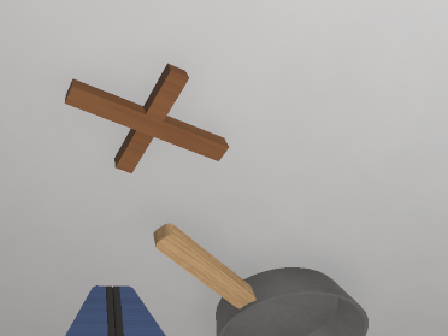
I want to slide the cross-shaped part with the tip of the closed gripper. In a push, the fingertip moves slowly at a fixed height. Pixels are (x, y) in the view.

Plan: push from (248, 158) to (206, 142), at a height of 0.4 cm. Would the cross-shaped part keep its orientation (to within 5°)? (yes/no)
yes
